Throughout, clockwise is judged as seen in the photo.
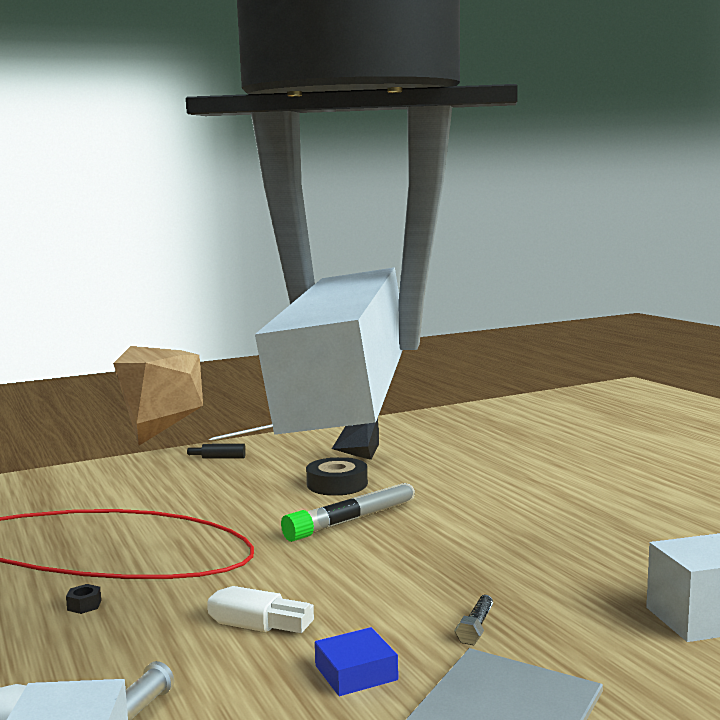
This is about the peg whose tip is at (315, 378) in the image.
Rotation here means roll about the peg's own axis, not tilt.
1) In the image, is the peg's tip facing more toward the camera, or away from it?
Toward
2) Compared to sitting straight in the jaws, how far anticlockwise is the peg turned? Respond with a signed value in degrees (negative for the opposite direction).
8
